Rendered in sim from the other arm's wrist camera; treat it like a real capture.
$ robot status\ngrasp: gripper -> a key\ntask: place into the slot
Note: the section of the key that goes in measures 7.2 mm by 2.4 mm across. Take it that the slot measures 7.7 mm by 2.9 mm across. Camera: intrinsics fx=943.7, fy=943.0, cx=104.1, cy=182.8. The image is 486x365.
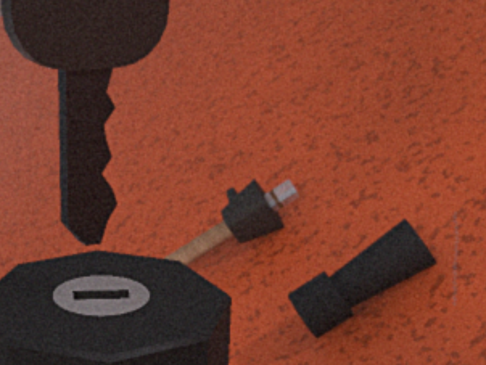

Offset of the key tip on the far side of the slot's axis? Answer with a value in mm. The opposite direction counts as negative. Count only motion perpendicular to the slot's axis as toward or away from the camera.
-2.3

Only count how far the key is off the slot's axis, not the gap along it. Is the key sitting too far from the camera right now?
No

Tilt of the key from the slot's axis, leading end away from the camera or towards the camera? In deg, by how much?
4° towards

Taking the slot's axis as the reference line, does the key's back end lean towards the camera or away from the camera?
Away

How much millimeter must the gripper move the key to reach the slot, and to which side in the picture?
1.5 mm to the right

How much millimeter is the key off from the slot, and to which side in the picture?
1.5 mm to the left

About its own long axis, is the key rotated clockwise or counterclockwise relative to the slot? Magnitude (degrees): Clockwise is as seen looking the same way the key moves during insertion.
23° counterclockwise

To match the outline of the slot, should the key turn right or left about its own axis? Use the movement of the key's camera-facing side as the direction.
Left

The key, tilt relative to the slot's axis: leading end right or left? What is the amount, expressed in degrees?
0°
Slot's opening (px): [101, 294]
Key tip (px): [89, 242]
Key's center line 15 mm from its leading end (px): [88, 129]
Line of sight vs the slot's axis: 66°
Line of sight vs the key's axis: 73°
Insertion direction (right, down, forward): [0.00, 0.95, 0.30]
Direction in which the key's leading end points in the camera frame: [0.00, 0.97, 0.23]
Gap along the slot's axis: 8.5 mm
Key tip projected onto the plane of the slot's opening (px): [90, 302]
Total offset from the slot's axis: 2.7 mm
